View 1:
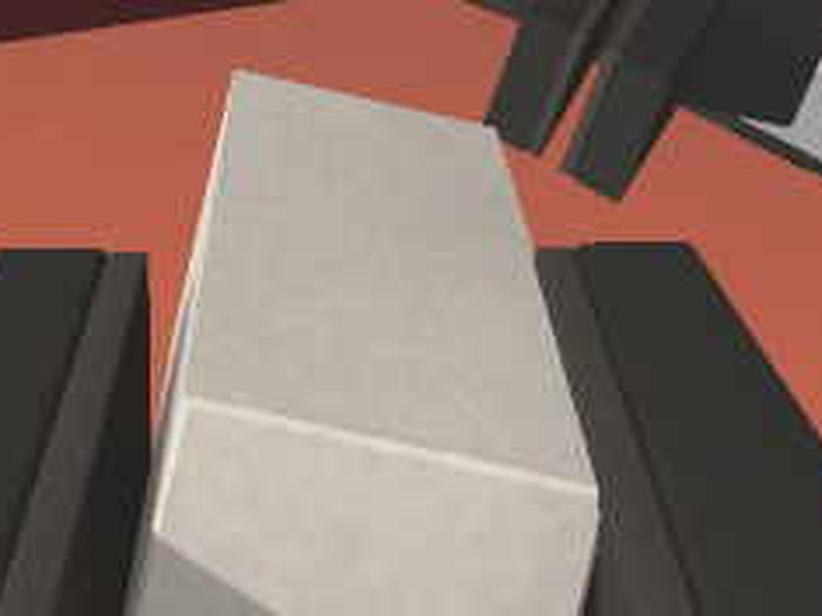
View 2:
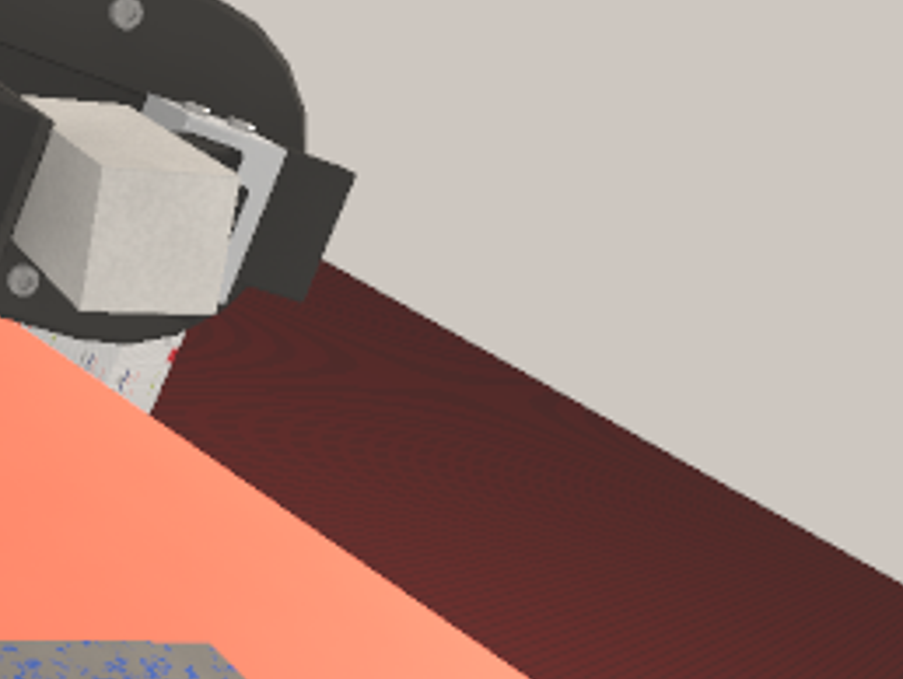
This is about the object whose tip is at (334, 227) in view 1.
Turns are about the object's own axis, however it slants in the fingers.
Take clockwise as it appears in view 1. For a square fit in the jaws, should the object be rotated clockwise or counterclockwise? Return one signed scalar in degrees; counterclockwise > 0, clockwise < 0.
13.7

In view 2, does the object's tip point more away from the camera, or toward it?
toward

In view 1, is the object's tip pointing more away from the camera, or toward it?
away
